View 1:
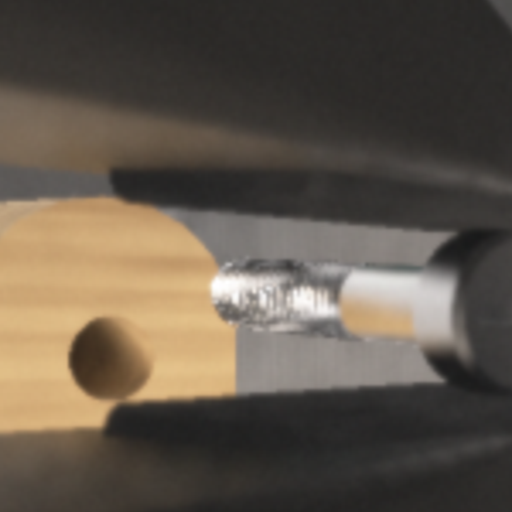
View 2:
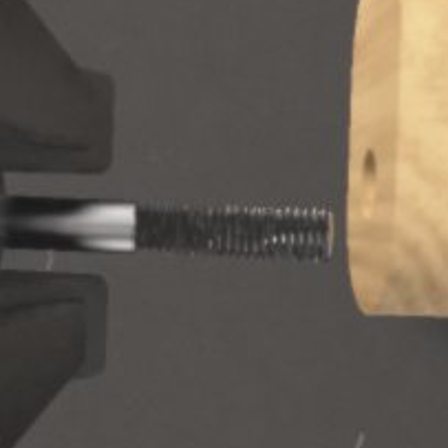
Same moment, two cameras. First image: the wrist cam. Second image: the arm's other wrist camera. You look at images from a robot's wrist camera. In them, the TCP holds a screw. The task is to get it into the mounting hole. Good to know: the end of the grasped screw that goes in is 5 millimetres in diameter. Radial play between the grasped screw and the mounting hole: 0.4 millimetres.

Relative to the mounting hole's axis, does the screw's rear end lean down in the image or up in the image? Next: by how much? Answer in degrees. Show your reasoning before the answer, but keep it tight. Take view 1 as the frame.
Leading end at (242, 293)
30 mm back along its center line: (485, 310)
If it were straight, that would be at (480, 304)
The difference has a component of 5.0 px down in the image
At about 17.52 px/mm, that's 5.0 / 17.52 = 0.3 mm
Its rear end leans asin(0.3 / 30) = 1° that way, so its leading end points up in the image
Final answer: Down, 1 degree
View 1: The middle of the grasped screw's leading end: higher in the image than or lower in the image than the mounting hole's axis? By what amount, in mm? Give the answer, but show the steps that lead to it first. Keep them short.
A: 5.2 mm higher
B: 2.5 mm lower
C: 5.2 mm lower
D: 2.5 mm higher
Leading end at (242, 293), mounting hole at (112, 358)
Gap along the axis ≈ 1.7 mm
Pushed straight in, it lands at (231, 292)
Its miss has a component of 75.3 px up in the image
Scale that way ≈ 14.4 px/mm
Offset = 75.3 / 14.4 = 5.2 mm
Final answer: A
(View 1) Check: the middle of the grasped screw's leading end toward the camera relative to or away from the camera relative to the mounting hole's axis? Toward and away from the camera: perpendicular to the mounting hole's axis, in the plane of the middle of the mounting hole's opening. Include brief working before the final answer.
View 1: leading end at (242, 293), mounting hole at (112, 358)
View 2: leading end at (328, 236), mounting hole at (368, 183)
Let g be the gap along the axis, d the offset away from view 1's camera, and s the offset downward in view 1
s ≈ -5.2 mm
In view 1 it looks 7.8 mm out along the axis: 0.37 g + 0.93 d + 0.05 s = 7.8
In view 2 it looks 3.4 mm out along the axis: 0.98 g + 0.21 d - 0.01 s = 3.4
Solving: g = 1.7 mm, d = 8.0 mm
Final answer: Away
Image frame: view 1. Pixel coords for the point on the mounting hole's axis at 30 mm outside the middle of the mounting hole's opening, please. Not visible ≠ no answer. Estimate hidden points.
(329, 386)
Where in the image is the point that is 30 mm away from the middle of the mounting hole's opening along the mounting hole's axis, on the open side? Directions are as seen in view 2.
(5, 169)
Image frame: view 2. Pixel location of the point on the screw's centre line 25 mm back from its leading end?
(53, 224)
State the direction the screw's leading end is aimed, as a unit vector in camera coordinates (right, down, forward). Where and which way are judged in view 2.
[1.00, 0.04, 0.05]
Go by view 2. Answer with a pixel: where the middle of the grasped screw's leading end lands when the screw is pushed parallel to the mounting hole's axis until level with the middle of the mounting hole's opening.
(347, 236)
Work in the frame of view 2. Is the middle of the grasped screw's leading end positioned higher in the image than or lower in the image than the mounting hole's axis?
Lower
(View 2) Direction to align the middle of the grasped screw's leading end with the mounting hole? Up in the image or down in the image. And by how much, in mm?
Up, 4.7 mm
